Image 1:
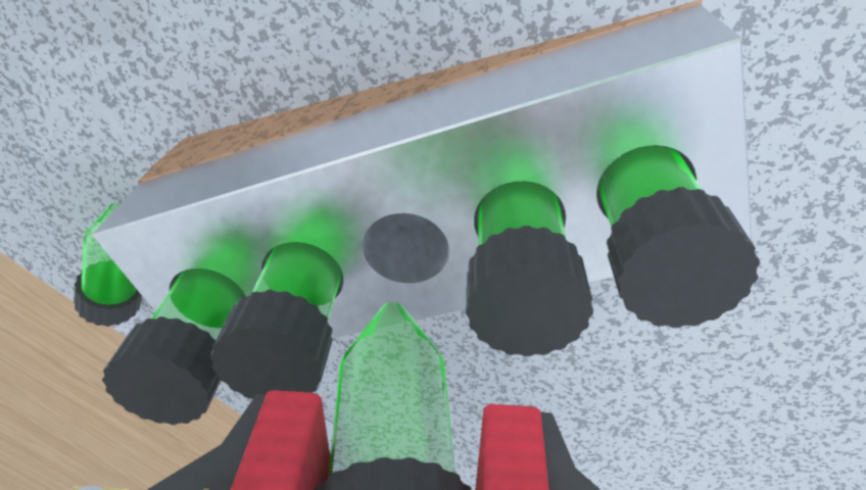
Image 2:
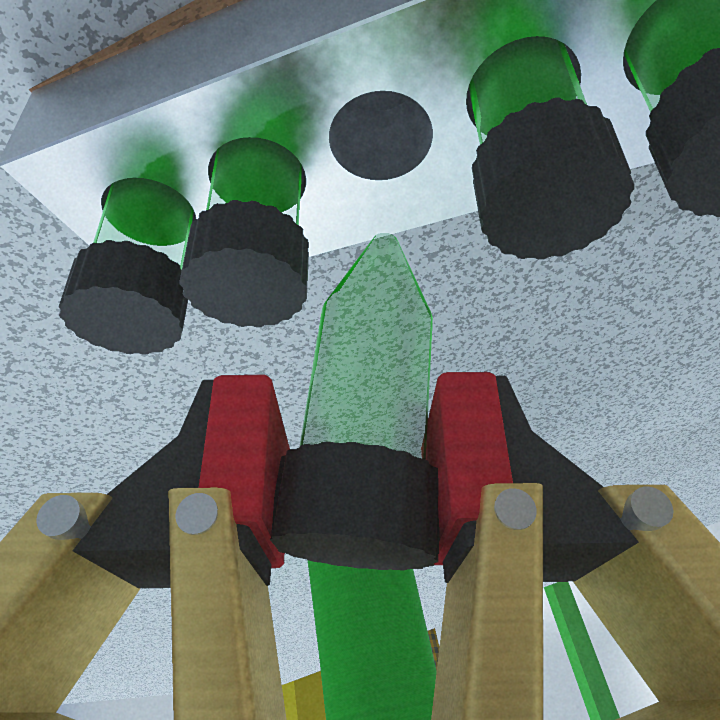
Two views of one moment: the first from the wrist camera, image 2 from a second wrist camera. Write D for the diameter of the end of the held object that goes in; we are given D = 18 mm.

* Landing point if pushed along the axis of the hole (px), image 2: x=380, y=151
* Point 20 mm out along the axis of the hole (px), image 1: x=395, y=307
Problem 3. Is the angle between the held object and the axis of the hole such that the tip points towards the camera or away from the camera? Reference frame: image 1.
Away
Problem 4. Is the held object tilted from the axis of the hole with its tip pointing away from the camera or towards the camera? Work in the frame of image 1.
Away
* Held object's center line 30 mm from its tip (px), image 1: x=392, y=437
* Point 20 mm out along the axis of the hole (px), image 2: x=384, y=212
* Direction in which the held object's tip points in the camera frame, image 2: [0.10, -0.87, 0.48]
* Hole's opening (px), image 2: x=380, y=139
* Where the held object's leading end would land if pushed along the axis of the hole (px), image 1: x=405, y=239
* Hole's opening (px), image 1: x=405, y=249
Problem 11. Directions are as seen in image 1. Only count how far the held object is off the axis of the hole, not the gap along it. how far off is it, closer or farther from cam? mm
closer, 2.9 mm
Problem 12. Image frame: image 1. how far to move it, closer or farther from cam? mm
farther, 2.9 mm
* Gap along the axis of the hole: 0.0241 m
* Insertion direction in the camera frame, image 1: [0.06, -0.59, 0.81]
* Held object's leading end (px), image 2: x=385, y=241
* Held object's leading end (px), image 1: x=392, y=310
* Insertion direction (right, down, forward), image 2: [-0.02, -0.85, 0.53]
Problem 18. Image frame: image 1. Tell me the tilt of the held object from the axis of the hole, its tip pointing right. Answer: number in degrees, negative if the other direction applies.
-6
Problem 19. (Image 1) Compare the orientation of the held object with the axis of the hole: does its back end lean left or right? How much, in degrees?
Right, 6 degrees
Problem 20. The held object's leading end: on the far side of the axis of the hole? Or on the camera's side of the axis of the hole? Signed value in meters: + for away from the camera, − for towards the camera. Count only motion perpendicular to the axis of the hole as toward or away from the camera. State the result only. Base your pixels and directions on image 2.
+0.0030
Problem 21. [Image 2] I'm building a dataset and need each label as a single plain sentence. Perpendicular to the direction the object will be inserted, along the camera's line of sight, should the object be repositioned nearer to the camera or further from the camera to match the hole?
It should be repositioned nearer to the camera.
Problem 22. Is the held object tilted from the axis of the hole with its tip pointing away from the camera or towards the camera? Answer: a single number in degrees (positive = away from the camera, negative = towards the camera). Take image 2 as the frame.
-2
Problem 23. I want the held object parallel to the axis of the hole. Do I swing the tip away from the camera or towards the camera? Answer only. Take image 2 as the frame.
Away
